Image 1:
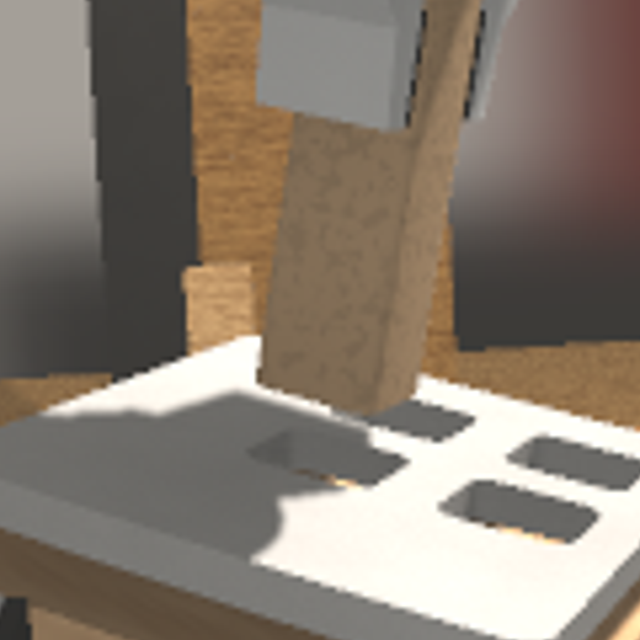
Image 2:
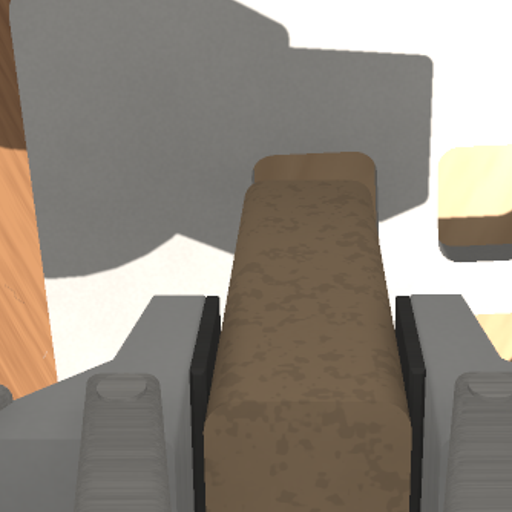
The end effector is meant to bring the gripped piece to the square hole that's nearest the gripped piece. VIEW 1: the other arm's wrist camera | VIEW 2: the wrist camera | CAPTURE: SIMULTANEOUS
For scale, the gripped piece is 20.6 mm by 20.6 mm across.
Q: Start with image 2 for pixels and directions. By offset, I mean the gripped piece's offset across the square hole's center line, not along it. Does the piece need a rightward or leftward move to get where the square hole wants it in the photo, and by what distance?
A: Rightward, 1.4 mm
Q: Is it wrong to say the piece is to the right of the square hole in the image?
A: Yes
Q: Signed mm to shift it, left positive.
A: -1.4 mm
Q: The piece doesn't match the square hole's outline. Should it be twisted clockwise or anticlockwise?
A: anticlockwise
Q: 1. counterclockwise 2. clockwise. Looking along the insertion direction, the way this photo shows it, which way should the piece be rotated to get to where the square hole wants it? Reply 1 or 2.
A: 1
